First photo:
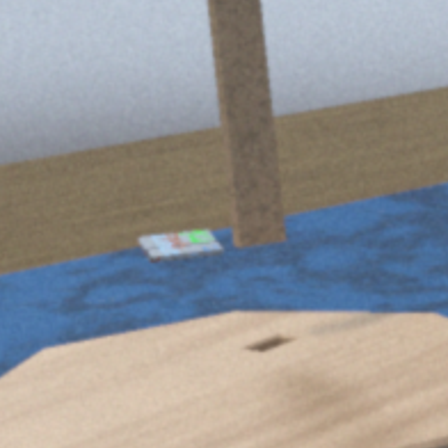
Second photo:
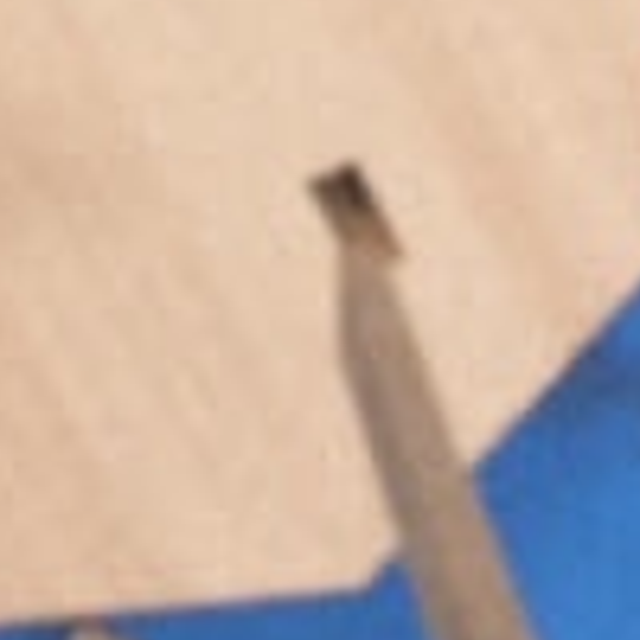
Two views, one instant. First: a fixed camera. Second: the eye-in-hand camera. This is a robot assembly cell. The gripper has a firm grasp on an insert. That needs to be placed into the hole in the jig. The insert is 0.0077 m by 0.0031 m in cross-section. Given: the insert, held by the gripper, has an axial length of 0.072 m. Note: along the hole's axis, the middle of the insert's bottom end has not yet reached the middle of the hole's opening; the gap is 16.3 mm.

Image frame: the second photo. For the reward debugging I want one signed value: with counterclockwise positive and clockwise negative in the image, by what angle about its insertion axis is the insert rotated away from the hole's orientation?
-26°

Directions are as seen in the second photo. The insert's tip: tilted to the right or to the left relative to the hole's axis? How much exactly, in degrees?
left, 6°

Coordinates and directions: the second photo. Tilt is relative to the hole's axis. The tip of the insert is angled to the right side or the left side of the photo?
It is angled to the left side.

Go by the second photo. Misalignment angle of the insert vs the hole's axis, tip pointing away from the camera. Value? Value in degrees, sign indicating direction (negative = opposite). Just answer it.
-1

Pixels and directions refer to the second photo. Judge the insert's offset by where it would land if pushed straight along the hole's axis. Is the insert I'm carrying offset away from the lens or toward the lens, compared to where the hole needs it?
It's offset toward the lens.

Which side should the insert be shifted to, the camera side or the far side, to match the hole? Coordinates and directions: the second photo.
The far side, 0.6 mm.
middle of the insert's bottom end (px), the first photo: [260, 243]
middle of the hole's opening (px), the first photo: [271, 342]
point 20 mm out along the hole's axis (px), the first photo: [261, 219]
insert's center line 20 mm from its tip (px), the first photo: [246, 116]
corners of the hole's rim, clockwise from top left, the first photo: [242, 348], [279, 334], [298, 337], [262, 351]
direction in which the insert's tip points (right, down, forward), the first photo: [0.09, 0.98, 0.16]
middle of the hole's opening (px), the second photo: [355, 222]
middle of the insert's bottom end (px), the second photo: [358, 299]
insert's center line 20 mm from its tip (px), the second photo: [401, 422]
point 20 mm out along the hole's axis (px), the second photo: [365, 328]
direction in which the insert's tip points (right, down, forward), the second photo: [-0.20, -0.20, 0.96]
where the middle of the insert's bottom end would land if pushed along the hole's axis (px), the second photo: [350, 215]
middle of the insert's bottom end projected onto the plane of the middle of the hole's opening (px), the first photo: [268, 343]

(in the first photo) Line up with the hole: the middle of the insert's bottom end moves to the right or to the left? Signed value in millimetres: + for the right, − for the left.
0.4

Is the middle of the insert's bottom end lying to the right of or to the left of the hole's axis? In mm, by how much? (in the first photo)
left, 0.4 mm
